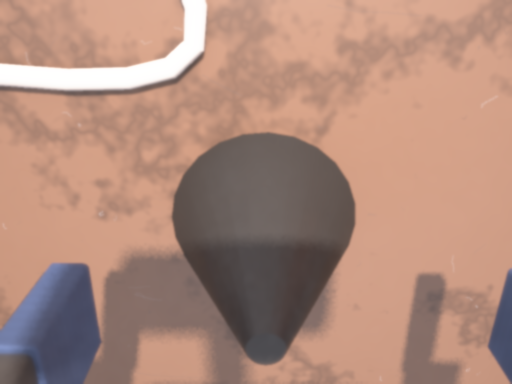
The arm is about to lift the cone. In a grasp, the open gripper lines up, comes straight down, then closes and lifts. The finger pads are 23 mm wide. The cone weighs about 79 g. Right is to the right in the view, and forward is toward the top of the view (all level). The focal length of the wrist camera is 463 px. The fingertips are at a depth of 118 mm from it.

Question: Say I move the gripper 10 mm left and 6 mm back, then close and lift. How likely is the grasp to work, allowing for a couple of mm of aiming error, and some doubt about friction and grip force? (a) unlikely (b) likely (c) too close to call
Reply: b
